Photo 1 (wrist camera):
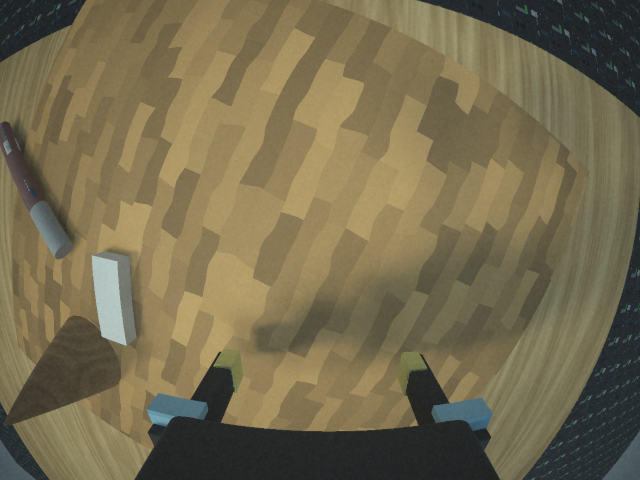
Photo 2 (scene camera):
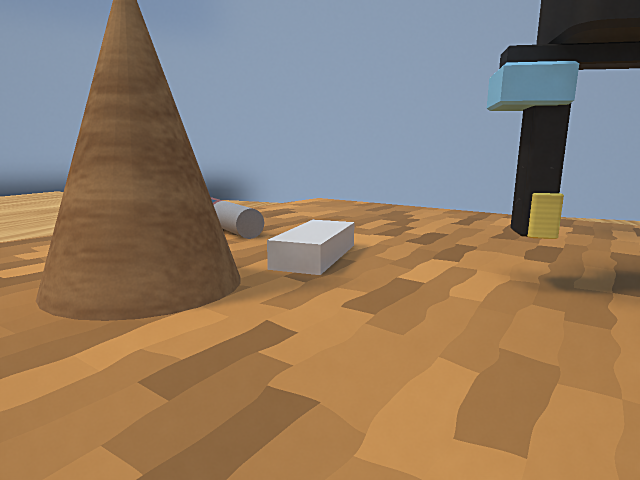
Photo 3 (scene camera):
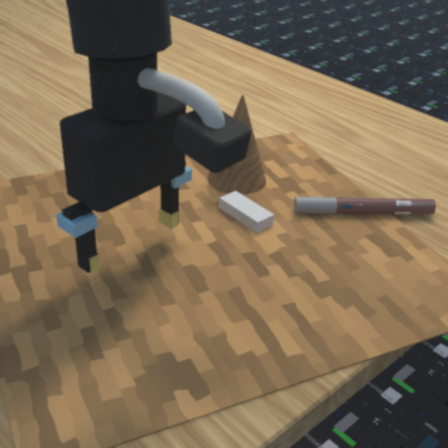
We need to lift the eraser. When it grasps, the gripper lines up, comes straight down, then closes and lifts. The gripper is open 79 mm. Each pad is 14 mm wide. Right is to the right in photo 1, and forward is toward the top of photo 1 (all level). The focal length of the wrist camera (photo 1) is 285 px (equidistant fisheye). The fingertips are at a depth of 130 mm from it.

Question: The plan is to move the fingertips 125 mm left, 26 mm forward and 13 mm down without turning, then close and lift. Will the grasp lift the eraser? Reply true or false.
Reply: true

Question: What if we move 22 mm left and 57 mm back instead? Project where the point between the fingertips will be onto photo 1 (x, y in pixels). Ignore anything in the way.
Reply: [284, 439]

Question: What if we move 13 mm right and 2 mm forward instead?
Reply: [347, 365]

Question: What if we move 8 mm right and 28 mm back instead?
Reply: [335, 407]
